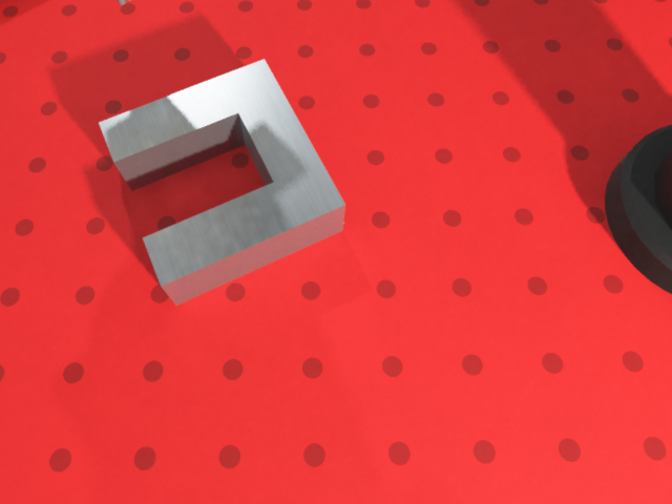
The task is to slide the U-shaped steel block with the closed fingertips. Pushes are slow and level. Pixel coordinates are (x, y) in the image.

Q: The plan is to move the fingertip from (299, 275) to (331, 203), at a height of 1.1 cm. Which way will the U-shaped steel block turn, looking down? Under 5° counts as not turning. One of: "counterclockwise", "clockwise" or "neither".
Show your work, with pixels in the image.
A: In the image, it goes mostly up.
The center of mass is at (233, 172). Projected to the push's height, it's at (234, 176).
The push's line passes right of the center of mass.
Pushing up, right of the center of mass, turns it counterclockwise.
Answer: counterclockwise
